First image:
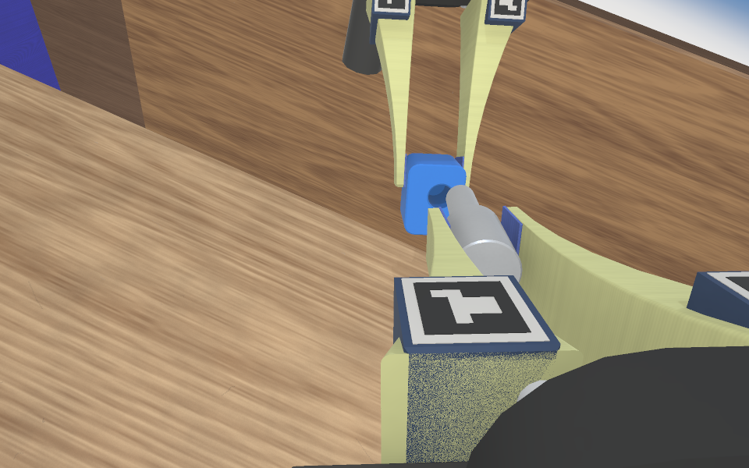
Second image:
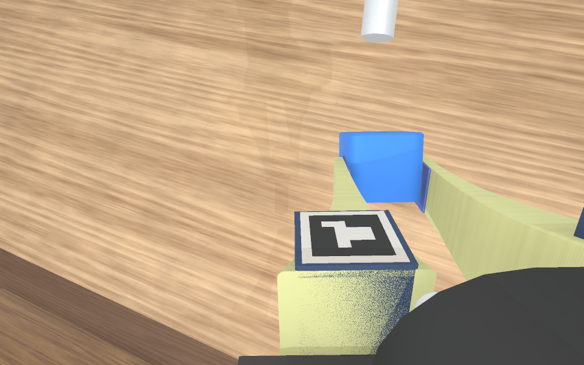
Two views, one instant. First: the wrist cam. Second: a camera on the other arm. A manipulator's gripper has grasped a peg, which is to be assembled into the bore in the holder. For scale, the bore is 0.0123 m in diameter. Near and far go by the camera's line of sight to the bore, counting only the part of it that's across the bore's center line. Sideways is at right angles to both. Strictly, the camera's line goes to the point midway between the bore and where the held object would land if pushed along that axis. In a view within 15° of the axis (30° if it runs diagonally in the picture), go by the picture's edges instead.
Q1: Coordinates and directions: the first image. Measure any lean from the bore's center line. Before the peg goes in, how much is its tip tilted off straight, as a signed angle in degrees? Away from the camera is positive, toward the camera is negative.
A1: +3°
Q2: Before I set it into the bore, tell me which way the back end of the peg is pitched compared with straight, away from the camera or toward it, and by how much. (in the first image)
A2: Toward the camera by 3°
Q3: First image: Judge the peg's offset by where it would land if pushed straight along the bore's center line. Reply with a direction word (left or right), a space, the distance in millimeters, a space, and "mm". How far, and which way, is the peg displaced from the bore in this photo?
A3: right 7 mm
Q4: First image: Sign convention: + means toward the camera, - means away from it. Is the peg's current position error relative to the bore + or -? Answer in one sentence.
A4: The error is +.
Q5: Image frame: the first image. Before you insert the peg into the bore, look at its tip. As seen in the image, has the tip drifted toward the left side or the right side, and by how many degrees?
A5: The right side, 5 degrees
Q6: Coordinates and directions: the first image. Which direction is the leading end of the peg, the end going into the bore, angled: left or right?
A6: right
